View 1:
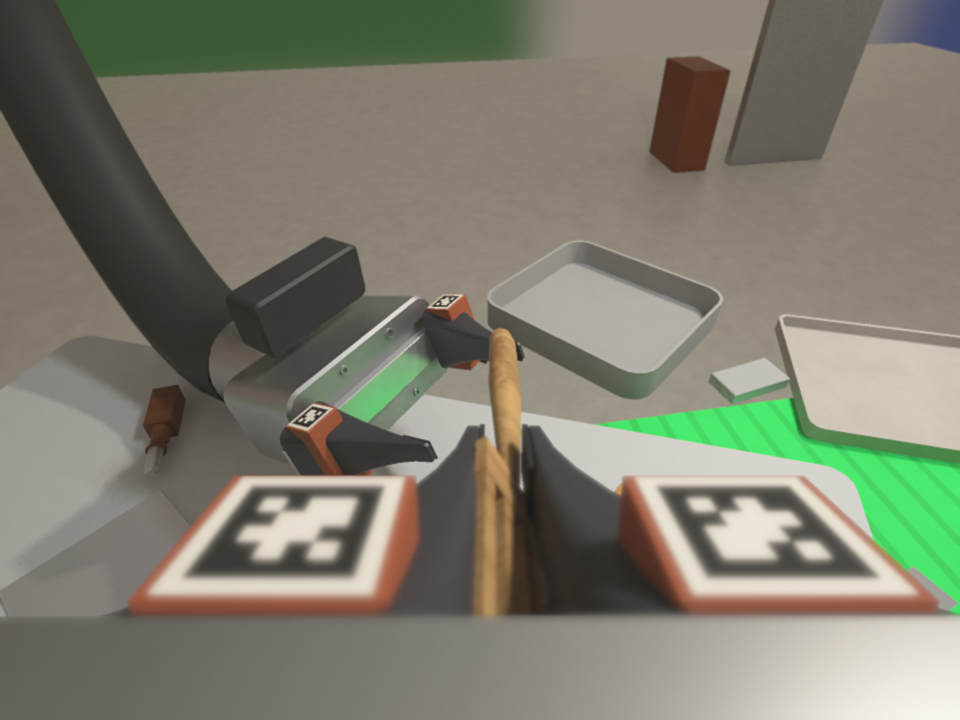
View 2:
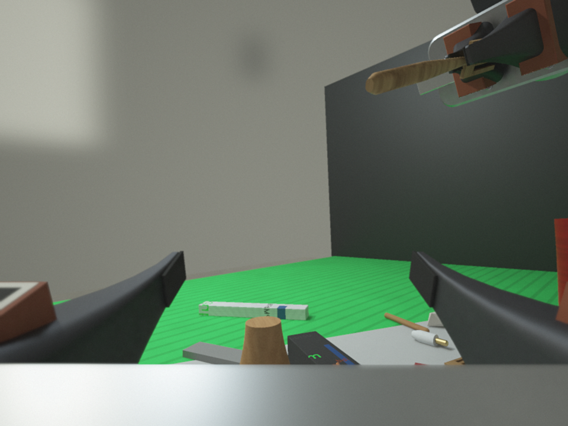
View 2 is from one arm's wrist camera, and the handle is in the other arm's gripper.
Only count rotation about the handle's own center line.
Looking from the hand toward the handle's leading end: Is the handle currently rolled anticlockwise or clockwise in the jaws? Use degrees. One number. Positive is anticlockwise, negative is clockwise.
30
